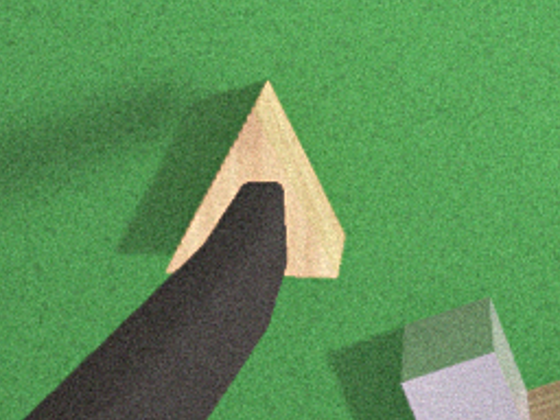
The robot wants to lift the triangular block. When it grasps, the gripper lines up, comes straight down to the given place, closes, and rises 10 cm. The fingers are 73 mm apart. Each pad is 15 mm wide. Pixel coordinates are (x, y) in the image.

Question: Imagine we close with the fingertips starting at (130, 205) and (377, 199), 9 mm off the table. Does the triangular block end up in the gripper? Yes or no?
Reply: Yes
